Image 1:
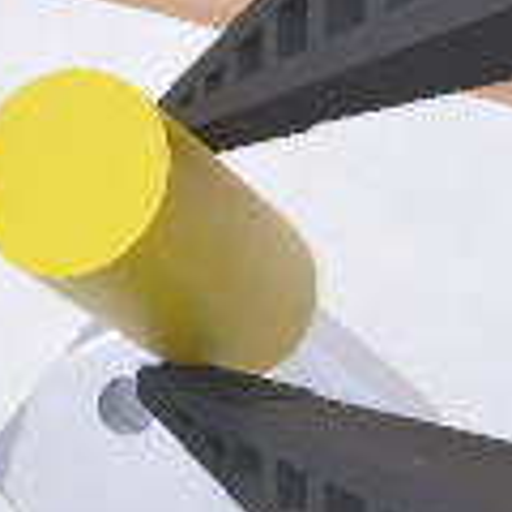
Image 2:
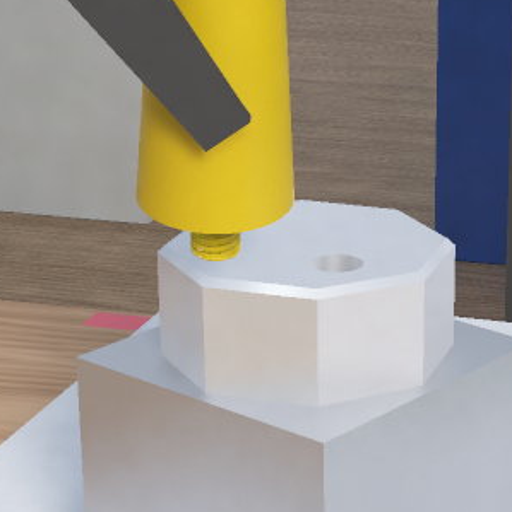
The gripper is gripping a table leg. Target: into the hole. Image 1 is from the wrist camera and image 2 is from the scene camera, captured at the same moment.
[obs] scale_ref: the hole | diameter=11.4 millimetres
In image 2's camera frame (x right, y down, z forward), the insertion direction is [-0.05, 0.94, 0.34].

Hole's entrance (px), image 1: (126, 406)
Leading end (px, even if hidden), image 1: (241, 301)
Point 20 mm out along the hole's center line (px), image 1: (91, 422)
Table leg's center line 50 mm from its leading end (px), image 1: (153, 236)
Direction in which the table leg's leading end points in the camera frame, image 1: [0.31, 0.20, 0.93]
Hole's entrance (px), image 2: (337, 263)
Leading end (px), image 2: (215, 249)
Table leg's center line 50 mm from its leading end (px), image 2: (216, 18)
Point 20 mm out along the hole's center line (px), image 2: (336, 173)
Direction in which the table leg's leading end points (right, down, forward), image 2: [-0.11, 0.85, 0.52]
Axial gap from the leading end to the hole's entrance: 9.9 mm
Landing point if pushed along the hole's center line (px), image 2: (216, 296)
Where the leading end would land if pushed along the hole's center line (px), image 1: (251, 299)
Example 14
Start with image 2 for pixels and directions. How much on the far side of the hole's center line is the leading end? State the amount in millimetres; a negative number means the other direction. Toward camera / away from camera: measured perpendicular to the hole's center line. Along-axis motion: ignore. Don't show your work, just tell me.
-19.1
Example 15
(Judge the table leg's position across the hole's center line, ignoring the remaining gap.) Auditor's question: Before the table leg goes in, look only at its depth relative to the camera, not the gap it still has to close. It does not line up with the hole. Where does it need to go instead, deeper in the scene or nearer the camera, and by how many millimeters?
Deeper in the scene, 19.1 mm
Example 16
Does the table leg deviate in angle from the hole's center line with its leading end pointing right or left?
Left
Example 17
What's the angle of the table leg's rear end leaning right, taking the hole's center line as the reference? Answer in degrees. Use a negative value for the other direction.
2
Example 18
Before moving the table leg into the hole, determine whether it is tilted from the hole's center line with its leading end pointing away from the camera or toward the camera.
Away
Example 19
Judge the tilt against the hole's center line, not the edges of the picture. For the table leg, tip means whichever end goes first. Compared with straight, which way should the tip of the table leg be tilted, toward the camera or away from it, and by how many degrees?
Toward the camera, 12°
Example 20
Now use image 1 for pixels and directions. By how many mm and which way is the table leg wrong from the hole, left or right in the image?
23.7 mm right
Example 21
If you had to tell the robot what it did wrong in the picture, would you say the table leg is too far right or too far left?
I'd say it's too far right.
